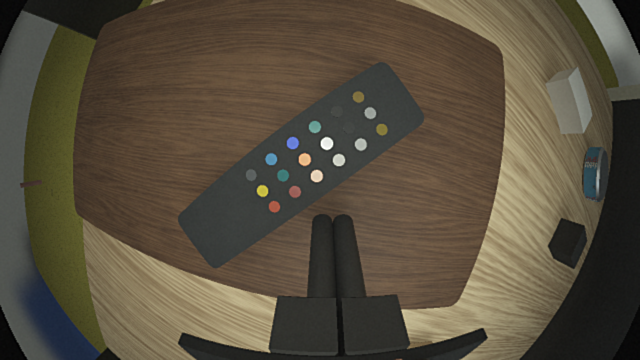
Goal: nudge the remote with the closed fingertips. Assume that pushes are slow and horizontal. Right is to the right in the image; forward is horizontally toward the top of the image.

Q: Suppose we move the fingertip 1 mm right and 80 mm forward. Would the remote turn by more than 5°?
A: Yes.

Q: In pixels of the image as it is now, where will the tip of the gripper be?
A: (334, 100)

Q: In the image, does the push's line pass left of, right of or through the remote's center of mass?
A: Right of it
